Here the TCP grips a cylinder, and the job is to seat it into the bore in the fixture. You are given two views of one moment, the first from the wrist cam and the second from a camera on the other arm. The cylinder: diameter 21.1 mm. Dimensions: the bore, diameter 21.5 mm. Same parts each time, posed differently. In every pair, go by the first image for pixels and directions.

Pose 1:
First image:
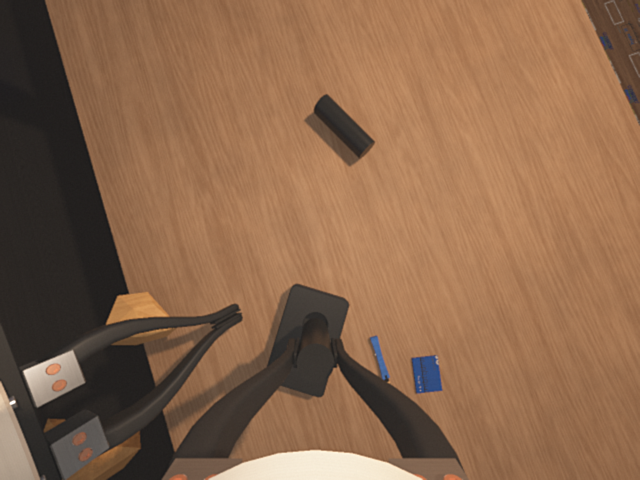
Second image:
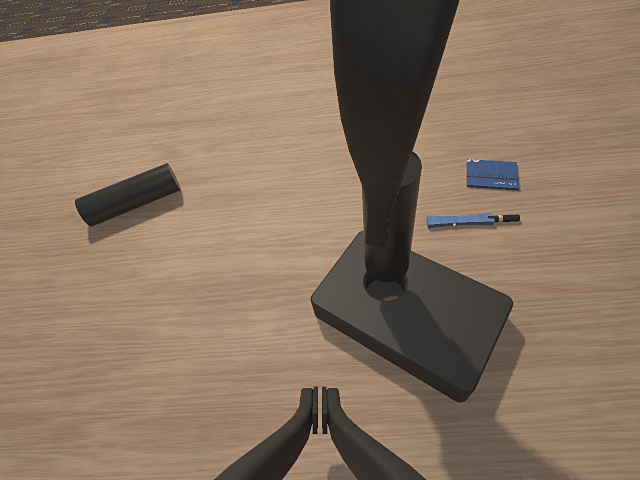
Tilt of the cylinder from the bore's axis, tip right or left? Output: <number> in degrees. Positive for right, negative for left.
0
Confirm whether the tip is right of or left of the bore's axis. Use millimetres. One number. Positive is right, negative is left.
0.0
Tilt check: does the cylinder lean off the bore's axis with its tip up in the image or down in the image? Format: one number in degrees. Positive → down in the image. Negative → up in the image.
0
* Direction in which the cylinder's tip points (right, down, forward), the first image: [0.00, 0.08, 1.00]

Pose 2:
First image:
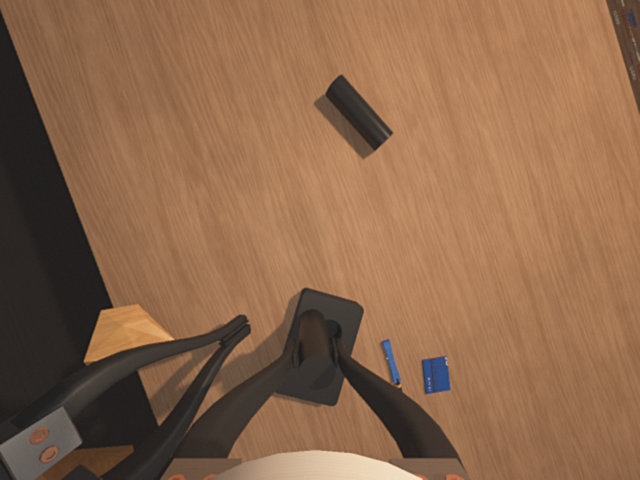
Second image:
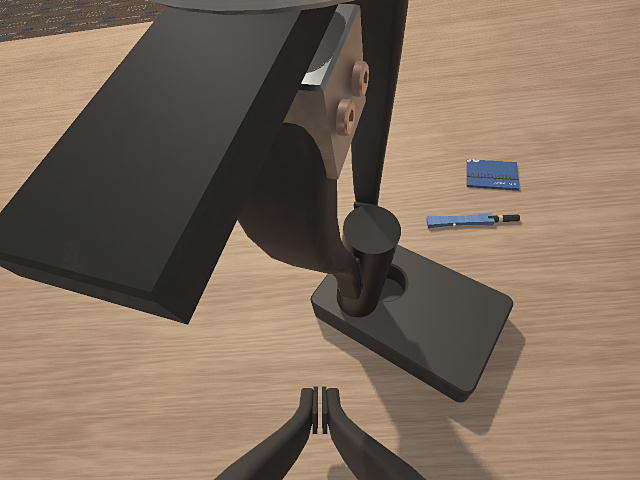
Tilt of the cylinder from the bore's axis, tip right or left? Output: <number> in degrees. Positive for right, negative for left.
5
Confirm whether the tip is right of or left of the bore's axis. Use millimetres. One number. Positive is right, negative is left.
-9.7
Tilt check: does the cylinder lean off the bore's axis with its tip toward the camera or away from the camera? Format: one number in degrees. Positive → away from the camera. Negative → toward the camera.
-6
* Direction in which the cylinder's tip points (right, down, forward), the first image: [-0.06, -0.13, 0.99]
